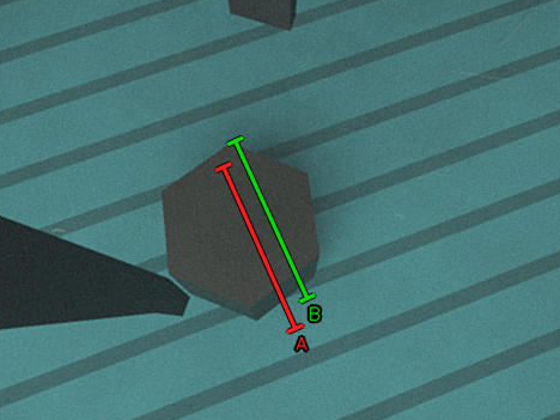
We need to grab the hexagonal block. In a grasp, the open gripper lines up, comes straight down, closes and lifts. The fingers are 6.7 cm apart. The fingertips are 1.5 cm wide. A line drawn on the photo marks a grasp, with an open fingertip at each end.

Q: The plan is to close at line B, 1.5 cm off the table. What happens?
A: It's held firmly, and lifts cleanly.
